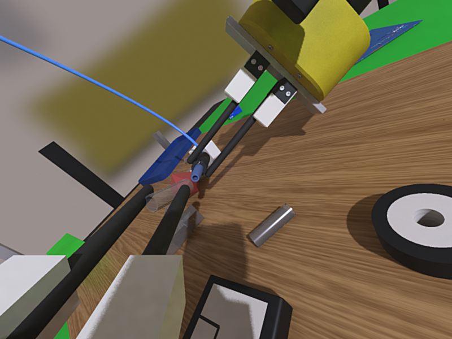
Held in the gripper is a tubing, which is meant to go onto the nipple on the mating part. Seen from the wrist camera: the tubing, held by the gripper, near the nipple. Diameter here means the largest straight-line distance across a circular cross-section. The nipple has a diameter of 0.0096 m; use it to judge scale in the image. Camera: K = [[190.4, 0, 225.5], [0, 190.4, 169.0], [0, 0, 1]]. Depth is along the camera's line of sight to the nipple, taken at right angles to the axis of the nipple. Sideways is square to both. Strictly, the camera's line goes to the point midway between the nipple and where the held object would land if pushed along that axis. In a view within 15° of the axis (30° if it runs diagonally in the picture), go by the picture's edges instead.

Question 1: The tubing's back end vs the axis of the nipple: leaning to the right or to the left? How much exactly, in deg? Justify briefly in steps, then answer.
Leading end at (187, 185)
30 mm back along its center line: (161, 198)
If it were straight, that would be at (179, 202)
The difference has a component of 18.7 px to the left
At about 1.48 px/mm, that's 18.7 / 1.48 = 12.6 mm
Its back end leans asin(12.6 / 30) = 25° that way, so its leading end points to the right
Answer: Left, 25°

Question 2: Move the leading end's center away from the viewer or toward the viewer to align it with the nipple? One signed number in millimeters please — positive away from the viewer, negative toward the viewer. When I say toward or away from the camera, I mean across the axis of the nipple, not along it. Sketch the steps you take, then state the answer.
Leading end at (187, 185), nipple at (195, 177)
Gap along the axis ≈ 13.8 mm
Pushed straight on, it lands at (190, 179)
Its miss has a component of 3.5 px away from the viewer
Scale that way ≈ 1.04 px/mm
Offset = 3.5 / 1.04 = 3.4 mm
Answer: -3.4

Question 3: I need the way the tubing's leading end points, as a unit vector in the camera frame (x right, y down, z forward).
[0.45, -0.24, 0.86]

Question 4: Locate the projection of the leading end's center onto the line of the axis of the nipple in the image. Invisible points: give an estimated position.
(192, 183)
